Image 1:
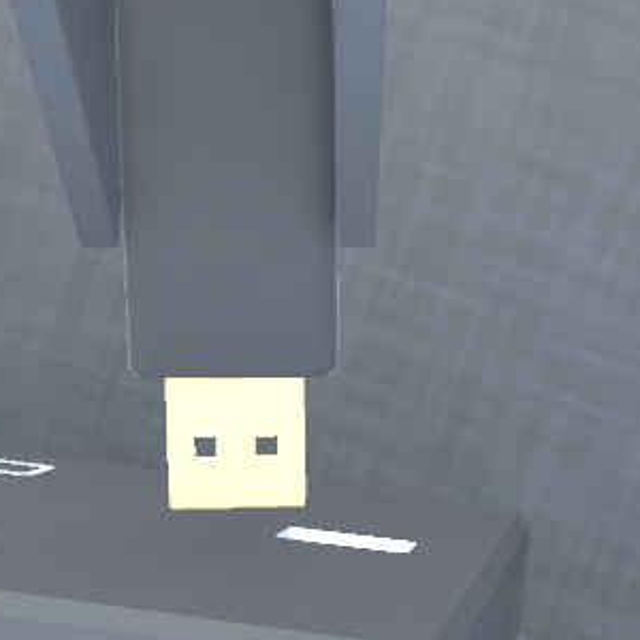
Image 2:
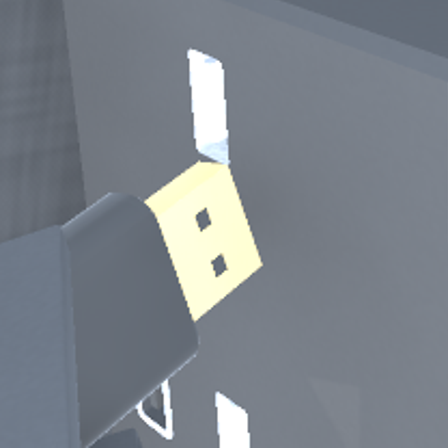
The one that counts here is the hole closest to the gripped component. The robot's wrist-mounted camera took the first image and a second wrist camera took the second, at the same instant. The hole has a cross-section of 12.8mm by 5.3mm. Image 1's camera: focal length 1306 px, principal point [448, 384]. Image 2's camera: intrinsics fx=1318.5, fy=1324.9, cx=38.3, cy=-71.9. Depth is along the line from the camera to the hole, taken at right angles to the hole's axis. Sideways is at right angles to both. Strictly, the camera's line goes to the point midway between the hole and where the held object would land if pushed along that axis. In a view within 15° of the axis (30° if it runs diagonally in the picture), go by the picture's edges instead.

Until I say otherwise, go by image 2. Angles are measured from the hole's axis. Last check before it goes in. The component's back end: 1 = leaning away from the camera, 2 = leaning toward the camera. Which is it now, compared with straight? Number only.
2
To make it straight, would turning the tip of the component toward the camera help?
Yes
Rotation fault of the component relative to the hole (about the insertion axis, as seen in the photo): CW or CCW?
CCW
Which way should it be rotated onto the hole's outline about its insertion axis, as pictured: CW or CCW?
CW
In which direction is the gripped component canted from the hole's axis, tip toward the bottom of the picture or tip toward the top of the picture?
Up
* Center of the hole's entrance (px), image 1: [346, 539]
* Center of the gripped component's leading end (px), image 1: [239, 502]
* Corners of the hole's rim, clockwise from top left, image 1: [273, 536], [289, 526], [417, 542], [407, 553]
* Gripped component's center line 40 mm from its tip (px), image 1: [227, 48]
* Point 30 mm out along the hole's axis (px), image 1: [374, 222]
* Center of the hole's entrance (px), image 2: [208, 107]
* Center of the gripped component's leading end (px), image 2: [231, 212]
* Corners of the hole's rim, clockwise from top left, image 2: [188, 47], [221, 61], [229, 167], [196, 150]
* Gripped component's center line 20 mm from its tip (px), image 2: [99, 314]
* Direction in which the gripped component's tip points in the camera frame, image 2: [0.73, -0.37, 0.58]
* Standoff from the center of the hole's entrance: 3.6 mm
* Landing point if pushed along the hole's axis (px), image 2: [255, 199]
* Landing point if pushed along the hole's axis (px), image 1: [236, 541]
